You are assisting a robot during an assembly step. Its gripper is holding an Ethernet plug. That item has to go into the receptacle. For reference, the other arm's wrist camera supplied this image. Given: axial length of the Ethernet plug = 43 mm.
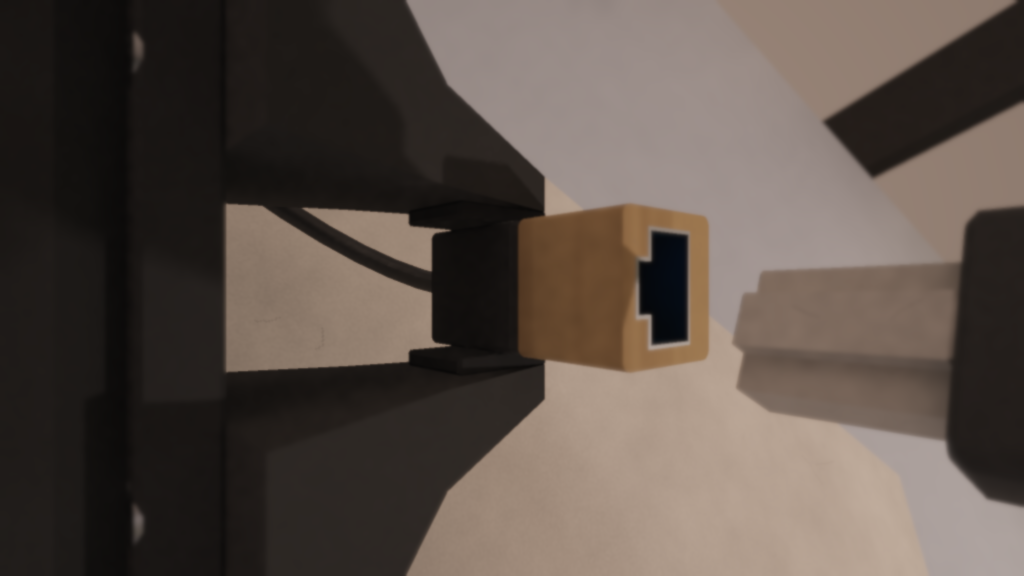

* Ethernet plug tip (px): (763, 341)
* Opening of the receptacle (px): (669, 287)
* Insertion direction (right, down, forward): [-0.65, 0.00, 0.76]
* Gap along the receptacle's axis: 10.5 mm
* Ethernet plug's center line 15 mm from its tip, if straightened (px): (974, 357)

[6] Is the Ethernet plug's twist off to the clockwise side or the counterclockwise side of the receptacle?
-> clockwise

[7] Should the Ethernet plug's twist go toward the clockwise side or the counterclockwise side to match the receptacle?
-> counterclockwise

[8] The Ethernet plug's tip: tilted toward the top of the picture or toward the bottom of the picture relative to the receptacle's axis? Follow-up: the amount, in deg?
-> Down, 1°
